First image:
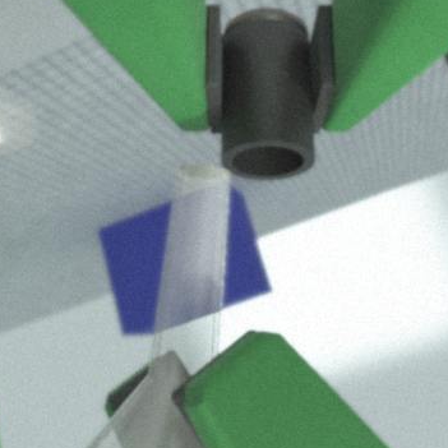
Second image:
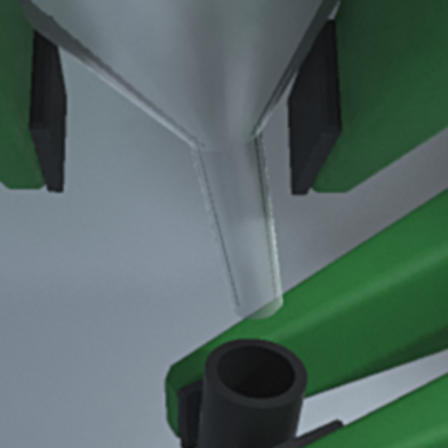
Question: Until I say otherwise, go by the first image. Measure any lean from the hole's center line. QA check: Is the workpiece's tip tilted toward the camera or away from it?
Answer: The tip is tilted 14° toward the camera.

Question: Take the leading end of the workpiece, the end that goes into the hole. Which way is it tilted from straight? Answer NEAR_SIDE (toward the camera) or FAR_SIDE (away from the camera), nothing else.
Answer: NEAR_SIDE

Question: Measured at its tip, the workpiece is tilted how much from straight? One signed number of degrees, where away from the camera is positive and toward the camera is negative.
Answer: -14°

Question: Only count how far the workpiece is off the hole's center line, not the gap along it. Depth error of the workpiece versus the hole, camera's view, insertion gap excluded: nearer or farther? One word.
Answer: nearer

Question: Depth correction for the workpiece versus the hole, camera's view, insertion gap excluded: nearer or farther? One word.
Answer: farther

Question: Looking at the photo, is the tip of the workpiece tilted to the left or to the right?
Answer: To the right.

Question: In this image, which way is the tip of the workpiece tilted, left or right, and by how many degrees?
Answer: Right, 5 degrees

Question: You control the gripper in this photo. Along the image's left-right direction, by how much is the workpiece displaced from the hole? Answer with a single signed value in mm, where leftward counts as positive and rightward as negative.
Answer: +9 mm
